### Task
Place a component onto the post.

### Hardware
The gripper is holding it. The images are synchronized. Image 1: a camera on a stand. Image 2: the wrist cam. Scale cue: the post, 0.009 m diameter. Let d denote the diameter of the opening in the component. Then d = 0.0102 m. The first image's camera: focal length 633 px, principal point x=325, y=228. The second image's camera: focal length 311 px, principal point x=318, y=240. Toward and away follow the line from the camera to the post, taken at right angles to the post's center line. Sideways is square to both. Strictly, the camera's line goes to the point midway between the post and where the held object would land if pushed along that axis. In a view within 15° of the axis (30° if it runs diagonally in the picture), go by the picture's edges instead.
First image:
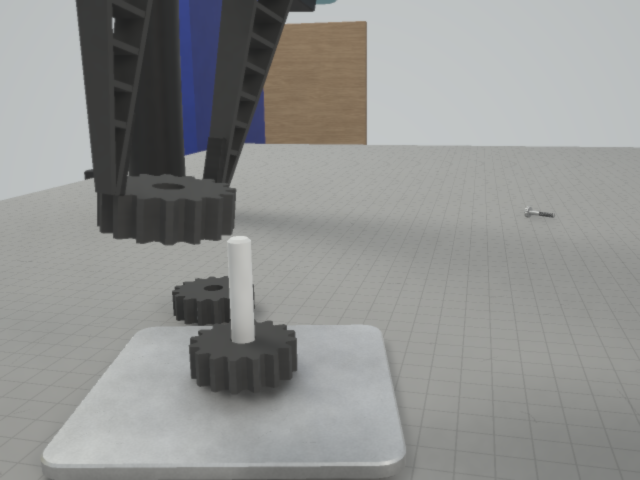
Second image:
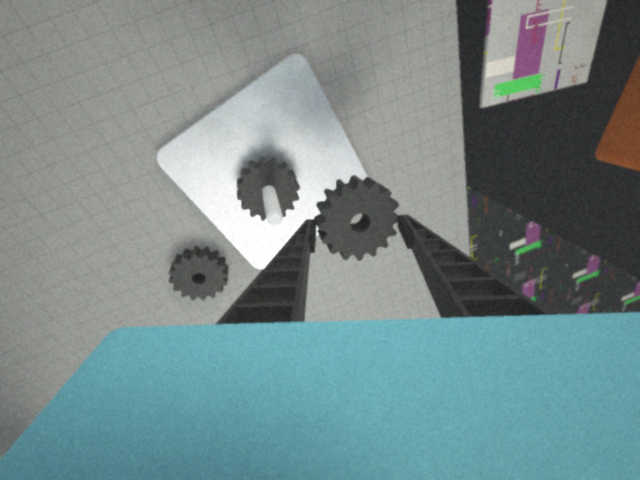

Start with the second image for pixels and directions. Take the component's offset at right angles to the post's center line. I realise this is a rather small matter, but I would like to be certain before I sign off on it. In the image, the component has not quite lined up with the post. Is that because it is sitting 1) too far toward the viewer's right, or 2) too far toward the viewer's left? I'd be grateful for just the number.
1

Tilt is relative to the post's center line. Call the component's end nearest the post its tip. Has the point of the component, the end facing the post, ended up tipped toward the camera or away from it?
Away from it

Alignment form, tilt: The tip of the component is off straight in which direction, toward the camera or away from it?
The tip is off straight by 6° away from the camera.

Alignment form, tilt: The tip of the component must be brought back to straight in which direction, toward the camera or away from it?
The tip must be brought back 6° toward the camera.
